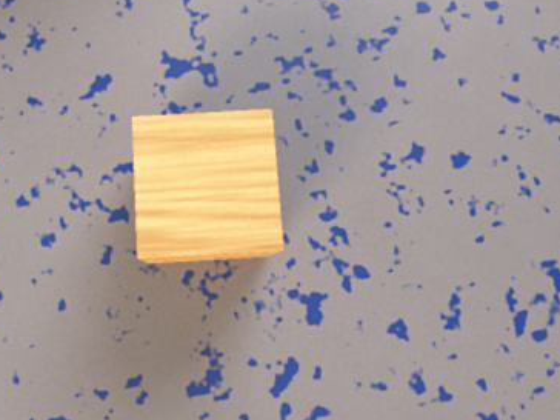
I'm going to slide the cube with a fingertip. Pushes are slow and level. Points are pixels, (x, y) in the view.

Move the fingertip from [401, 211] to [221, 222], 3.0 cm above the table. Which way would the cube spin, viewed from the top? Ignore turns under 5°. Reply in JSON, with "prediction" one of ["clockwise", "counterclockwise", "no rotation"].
{"prediction": "clockwise"}
